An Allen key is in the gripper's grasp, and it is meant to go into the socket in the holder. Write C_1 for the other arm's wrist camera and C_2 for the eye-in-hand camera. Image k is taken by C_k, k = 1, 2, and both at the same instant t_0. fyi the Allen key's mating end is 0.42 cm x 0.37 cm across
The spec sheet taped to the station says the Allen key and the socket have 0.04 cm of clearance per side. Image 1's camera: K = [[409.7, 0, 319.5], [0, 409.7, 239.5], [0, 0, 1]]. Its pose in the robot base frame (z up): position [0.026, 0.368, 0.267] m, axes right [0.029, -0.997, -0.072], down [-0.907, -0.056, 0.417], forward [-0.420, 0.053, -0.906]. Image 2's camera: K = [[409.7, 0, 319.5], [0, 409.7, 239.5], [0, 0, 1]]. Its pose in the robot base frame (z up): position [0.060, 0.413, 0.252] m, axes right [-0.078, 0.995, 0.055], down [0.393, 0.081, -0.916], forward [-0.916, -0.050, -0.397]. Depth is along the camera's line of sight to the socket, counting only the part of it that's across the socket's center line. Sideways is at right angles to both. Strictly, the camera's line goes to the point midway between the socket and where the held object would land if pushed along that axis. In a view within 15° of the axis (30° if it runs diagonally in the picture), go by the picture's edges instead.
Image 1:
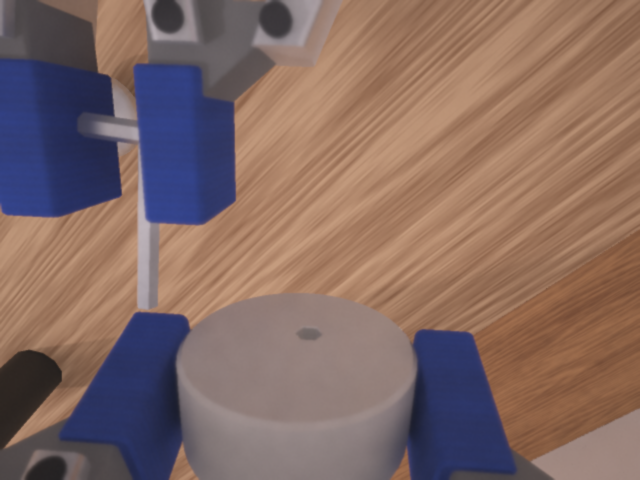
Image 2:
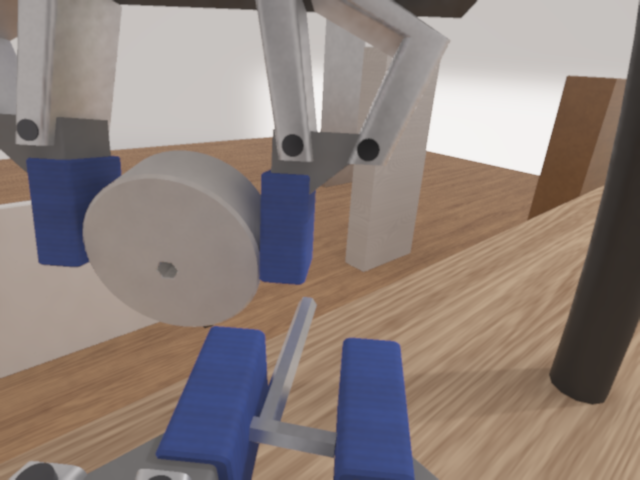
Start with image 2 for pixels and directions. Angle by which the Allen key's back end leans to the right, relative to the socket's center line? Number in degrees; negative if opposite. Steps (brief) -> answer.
Tip at (308,302)
30 mm back along its center line: (271,410)
If it were straight, that would be at (289,413)
The difference has a component of 16.4 px to the left
At about 5.67 px/mm, that's 16.4 / 5.67 = 2.9 mm
Its back end leans asin(2.9 / 30) = 6° that way, so its tip points to the right
Answer: -6
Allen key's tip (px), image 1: (147,305)
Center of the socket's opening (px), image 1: (308,332)
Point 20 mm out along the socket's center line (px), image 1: (312,229)
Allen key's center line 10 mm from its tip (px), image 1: (148,260)
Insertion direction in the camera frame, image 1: [-0.04, 0.95, 0.30]
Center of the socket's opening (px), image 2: (166,270)
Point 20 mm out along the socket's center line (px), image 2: (124,329)
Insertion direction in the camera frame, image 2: [0.08, -0.50, 0.86]
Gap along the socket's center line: 0.3 mm
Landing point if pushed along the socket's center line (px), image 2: (308,301)
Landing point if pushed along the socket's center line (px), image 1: (147,307)
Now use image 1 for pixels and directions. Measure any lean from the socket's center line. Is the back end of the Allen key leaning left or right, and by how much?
Right, 6°
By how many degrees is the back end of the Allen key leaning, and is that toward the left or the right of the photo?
6°, toward the right.
